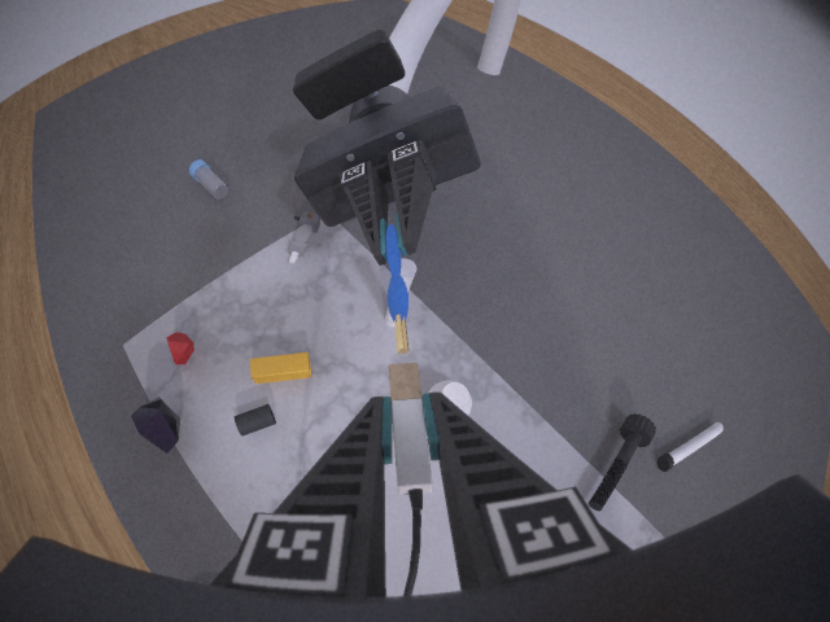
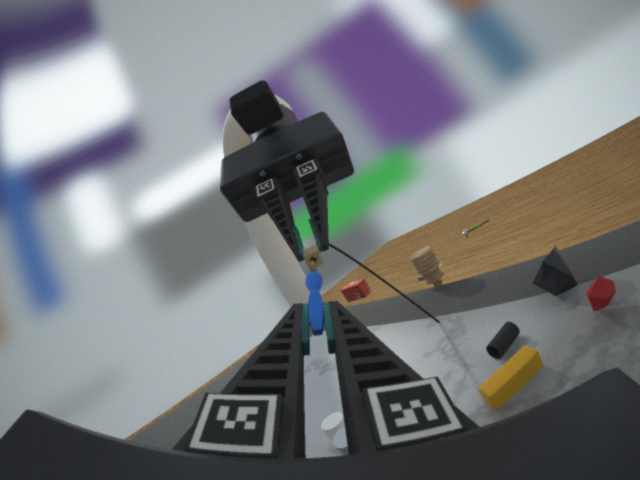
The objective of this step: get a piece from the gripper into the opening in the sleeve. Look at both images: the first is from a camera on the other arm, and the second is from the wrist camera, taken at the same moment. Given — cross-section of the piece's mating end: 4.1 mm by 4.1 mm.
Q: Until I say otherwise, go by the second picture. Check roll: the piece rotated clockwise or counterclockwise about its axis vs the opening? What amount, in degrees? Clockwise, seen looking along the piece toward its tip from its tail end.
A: Can't tell exactly from this view: probably between 29.0° clockwise and 8.0° counterclockwise. I'd look again from closer, or from another side.
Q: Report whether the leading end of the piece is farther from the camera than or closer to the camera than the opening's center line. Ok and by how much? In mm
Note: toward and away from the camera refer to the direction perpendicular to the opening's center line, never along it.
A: Closer, 0.2 mm
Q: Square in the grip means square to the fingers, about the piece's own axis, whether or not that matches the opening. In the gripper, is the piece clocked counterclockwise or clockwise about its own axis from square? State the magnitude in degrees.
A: Hard to tell from this view: probably between 3.0° clockwise and 35.0° counterclockwise. A closer look or another angle would help.
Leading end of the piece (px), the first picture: (403, 351)
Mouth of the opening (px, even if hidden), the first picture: (403, 370)
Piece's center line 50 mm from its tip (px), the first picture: (394, 261)
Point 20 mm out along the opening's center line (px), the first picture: (399, 326)
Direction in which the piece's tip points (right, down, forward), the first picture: [0.10, 0.74, -0.67]
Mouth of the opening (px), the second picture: (313, 260)
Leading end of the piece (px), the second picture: (312, 264)
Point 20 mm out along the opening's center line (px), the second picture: (314, 271)
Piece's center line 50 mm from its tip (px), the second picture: (315, 300)
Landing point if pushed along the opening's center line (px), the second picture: (312, 259)
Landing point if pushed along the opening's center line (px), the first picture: (404, 369)
